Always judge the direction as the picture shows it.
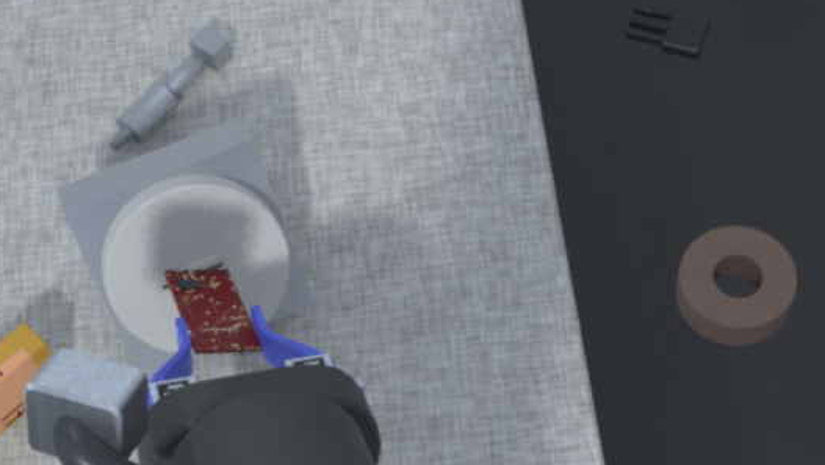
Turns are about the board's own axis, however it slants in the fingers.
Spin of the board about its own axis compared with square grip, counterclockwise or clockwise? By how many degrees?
clockwise, 9.6°
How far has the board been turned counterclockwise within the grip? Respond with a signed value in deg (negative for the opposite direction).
-9.6
